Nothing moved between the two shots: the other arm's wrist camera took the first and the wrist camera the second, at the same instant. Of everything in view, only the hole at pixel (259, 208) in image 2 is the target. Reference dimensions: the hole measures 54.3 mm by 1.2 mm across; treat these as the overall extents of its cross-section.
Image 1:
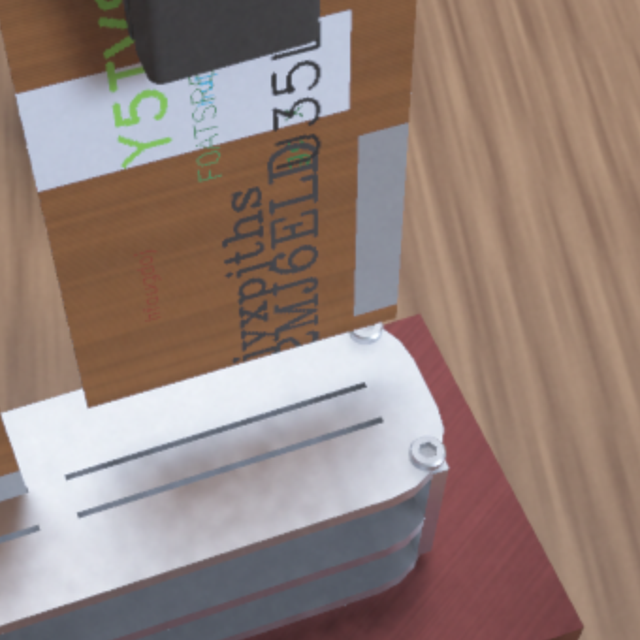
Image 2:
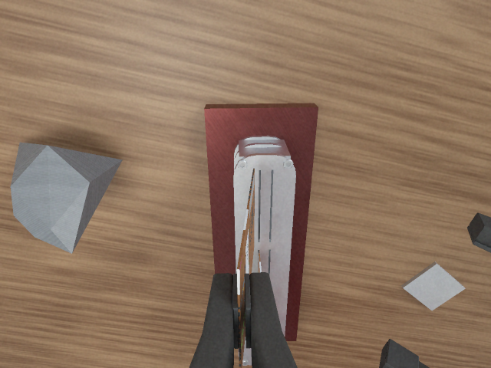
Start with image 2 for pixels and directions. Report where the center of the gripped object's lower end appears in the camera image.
(253, 209)

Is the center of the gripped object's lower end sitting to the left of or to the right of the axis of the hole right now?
left

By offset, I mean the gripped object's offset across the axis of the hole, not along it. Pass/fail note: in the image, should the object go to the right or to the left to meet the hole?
To the right

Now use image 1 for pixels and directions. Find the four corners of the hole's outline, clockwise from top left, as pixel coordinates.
(70, 473), (358, 383), (361, 389), (72, 479)

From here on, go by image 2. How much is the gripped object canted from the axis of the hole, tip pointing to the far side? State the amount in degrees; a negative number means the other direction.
+1.4

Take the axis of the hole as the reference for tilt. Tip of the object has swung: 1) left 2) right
2

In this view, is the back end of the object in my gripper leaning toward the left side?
Yes

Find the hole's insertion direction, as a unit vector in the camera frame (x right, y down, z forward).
[-0.02, -0.45, 0.89]

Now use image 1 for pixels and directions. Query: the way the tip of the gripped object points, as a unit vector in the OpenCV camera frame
[0.05, 0.60, 0.80]

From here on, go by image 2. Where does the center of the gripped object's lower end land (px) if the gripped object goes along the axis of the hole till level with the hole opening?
(252, 199)

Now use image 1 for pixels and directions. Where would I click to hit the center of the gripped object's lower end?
(244, 361)

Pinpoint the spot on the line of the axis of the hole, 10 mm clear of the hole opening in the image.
(215, 398)

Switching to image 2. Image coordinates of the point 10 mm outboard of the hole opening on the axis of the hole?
(260, 216)

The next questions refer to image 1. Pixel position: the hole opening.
(218, 430)

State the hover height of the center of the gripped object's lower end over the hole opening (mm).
12 mm

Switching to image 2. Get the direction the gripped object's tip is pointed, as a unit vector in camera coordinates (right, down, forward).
[0.08, -0.43, 0.90]

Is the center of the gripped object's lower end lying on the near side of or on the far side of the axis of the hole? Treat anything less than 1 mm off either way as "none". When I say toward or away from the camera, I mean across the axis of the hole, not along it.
near side

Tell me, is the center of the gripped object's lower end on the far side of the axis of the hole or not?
no

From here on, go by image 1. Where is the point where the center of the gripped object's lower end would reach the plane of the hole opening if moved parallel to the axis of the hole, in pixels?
(246, 400)

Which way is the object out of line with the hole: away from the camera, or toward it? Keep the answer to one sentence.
It is out of line away from the camera.
